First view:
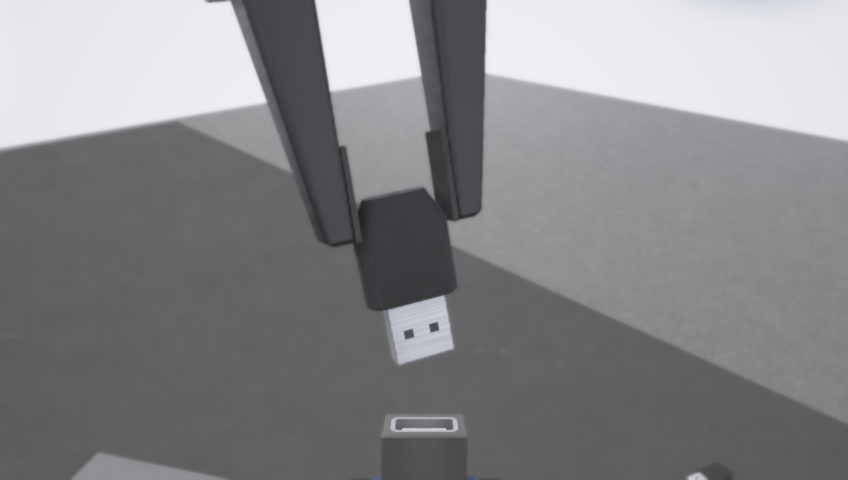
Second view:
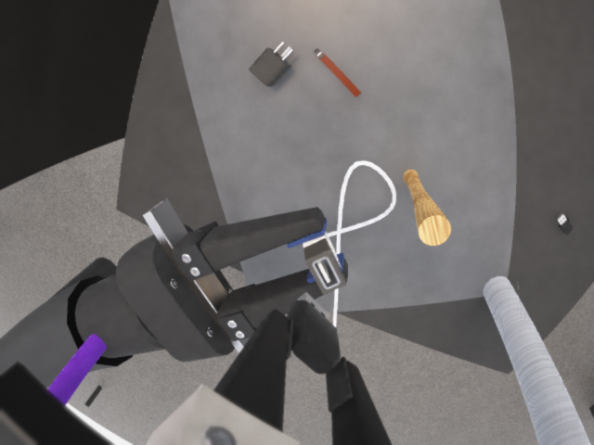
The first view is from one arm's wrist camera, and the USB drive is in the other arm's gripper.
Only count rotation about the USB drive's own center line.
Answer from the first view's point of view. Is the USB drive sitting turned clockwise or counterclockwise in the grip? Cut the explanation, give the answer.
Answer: Clockwise
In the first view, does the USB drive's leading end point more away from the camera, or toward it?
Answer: Away
